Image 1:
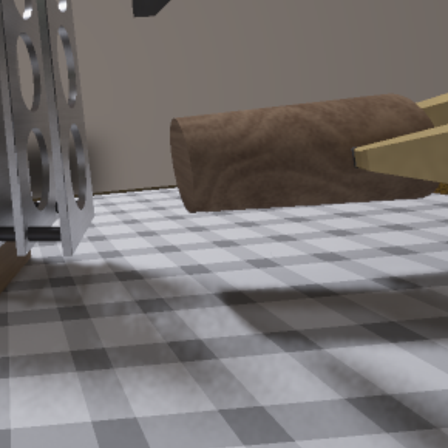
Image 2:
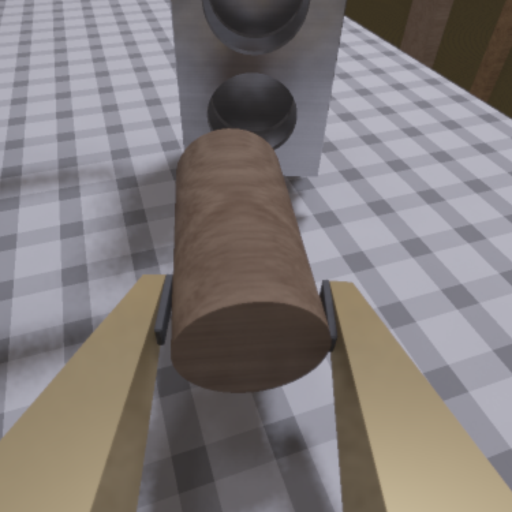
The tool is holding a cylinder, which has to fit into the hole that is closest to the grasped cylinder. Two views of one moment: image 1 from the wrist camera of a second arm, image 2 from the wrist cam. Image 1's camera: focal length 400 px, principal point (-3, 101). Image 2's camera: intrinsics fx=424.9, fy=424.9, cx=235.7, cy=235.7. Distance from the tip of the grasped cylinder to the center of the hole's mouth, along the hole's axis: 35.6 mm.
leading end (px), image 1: (180, 164)
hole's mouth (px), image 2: (251, 117)
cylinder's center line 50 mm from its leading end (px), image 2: (245, 306)

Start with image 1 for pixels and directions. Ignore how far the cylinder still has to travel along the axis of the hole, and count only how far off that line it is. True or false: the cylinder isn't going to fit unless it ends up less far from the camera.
False

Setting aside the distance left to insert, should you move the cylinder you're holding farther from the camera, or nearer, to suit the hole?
Farther

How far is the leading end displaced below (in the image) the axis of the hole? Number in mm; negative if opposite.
+1.4
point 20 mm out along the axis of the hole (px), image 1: (132, 163)

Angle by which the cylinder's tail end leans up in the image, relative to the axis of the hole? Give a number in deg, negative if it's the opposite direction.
+2

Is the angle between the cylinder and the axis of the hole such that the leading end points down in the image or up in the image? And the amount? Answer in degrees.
down, 2°
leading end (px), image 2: (228, 176)

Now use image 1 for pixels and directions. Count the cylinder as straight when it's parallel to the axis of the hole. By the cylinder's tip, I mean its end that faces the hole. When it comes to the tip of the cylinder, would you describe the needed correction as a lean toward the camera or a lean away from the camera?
Away

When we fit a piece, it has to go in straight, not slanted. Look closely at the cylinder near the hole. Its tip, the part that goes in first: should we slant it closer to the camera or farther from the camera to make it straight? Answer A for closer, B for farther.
B
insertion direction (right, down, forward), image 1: [-0.93, 0.11, 0.36]
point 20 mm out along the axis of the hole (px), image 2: (250, 147)
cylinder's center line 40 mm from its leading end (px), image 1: (317, 152)
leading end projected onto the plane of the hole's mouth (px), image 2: (234, 118)
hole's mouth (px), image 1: (78, 166)
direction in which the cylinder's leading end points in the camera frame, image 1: [-0.96, 0.13, 0.23]
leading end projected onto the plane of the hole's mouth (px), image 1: (75, 170)
